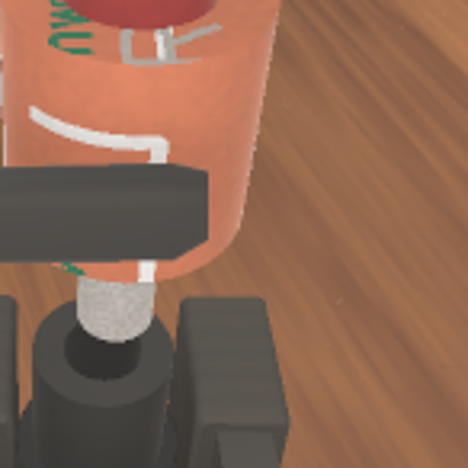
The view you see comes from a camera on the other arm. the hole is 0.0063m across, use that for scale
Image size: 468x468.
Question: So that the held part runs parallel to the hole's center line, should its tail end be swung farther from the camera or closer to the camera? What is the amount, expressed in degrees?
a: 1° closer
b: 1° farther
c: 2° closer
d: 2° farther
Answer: c
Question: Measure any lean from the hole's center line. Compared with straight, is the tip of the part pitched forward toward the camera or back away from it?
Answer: The tip is pitched forward toward the camera.
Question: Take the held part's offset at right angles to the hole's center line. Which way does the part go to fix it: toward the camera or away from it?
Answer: Away from the camera, 1.9 mm.
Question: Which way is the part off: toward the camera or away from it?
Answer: Toward the camera, 1.9 mm.
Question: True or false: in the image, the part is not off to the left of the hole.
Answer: True
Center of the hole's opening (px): [102, 348]
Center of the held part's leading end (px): [114, 314]
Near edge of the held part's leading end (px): [112, 342]
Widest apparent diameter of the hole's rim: 80 px
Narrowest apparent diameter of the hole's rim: 62 px
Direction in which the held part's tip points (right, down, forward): [0.01, 0.71, 0.71]
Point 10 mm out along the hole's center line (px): [108, 262]
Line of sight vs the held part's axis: 43°
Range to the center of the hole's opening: 8.7 cm
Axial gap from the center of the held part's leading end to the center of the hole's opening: 6.5 mm
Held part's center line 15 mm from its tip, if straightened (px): [126, 162]
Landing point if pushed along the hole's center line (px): [110, 368]
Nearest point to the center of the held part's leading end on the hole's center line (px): [106, 294]
